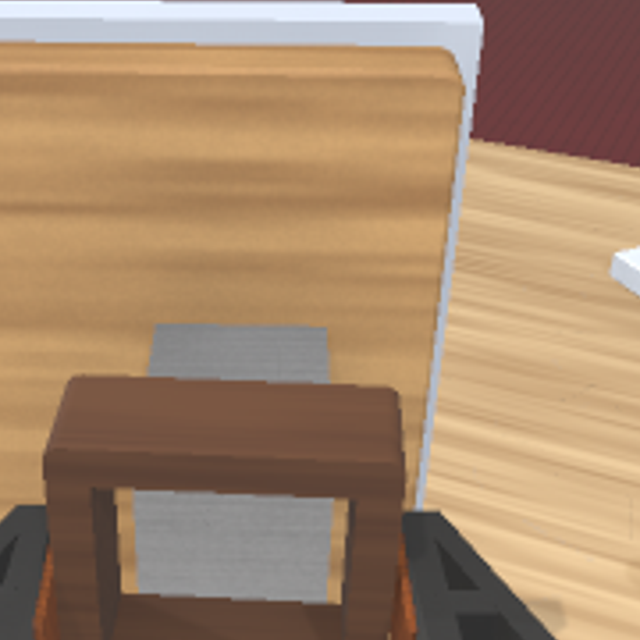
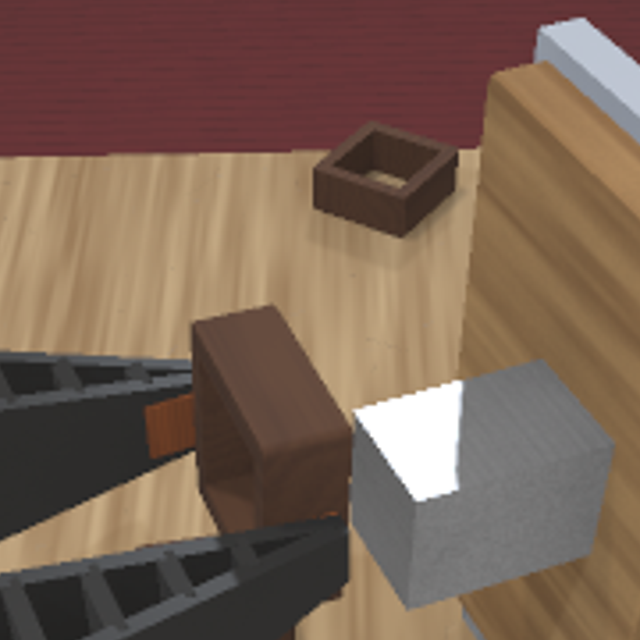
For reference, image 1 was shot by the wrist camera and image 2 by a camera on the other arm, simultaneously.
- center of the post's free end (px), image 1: (232, 550)
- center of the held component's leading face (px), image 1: (231, 511)
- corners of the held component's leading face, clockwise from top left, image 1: (65, 371), (401, 384), (376, 633), (86, 618)
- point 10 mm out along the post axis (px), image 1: (229, 611)
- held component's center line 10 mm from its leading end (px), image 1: (224, 577)
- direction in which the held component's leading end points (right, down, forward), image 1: [0.08, -0.58, 0.81]
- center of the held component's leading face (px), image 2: (309, 453)
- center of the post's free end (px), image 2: (380, 512)
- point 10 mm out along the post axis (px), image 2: (320, 529)
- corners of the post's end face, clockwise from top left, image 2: (353, 411), (416, 501), (407, 611), (349, 521)
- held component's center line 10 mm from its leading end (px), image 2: (242, 469)
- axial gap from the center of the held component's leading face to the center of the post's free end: 12.0 mm
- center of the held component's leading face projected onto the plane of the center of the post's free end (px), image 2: (386, 431)
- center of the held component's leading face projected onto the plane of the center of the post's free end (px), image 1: (234, 440)

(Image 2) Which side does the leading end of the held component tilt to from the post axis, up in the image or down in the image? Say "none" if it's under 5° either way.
none

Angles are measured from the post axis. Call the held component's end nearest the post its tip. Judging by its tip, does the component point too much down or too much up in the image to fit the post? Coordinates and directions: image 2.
down

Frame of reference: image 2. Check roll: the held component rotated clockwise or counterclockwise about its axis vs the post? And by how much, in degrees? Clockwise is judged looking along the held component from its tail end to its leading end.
0°

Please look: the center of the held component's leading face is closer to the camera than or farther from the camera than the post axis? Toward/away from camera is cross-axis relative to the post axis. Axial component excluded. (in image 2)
closer

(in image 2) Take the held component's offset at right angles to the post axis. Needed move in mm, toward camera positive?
-10.8 mm

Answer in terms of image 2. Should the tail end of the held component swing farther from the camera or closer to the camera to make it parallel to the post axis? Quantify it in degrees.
0°
